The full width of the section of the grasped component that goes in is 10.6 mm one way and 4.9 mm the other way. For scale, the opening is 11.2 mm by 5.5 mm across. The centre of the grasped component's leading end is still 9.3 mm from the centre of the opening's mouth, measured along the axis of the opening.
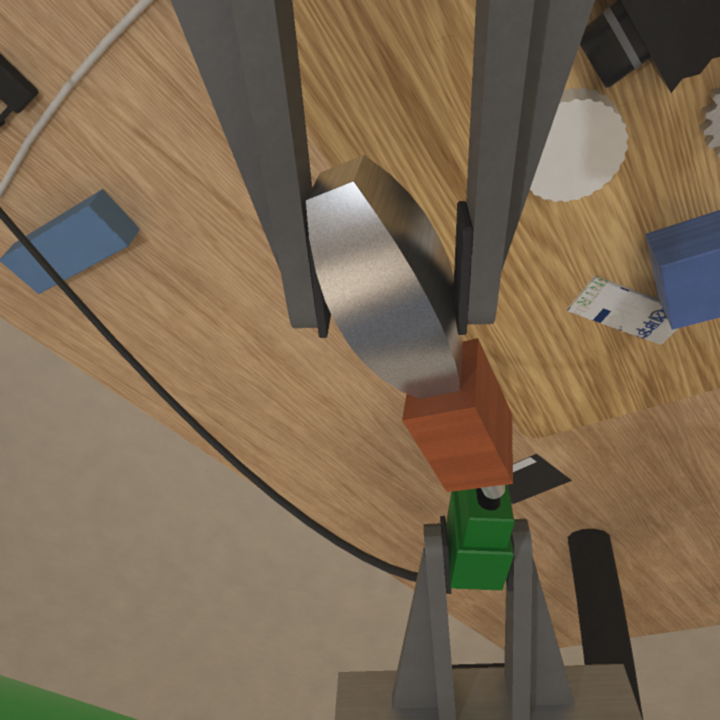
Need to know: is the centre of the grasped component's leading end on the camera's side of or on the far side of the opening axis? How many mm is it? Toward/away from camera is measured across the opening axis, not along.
Camera's side, 3.8 mm

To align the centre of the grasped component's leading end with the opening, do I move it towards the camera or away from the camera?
Away

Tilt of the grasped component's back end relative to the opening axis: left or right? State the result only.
Left

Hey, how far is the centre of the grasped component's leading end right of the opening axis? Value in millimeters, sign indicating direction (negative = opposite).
1.1

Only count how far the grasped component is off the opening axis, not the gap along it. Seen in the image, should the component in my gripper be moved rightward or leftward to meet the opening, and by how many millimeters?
Leftward, 1.1 mm

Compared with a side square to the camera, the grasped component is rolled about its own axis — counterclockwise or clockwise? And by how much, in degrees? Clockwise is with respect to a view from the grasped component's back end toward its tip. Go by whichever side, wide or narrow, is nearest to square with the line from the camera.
Clockwise, 23°

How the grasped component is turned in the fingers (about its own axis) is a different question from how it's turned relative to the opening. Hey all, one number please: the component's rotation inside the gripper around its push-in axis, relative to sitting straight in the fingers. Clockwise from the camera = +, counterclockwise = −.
8°

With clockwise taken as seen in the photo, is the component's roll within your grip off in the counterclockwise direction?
No

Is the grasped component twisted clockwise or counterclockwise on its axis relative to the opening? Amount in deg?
Clockwise, 8°
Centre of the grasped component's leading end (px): [495, 479]
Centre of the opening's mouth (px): [487, 491]
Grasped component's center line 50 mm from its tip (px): [408, 316]
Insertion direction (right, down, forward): [0.00, 0.76, 0.65]
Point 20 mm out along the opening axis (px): [500, 434]
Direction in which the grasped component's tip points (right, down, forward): [0.43, 0.70, 0.57]
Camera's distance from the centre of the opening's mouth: 14.6 cm
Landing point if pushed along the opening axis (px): [489, 504]
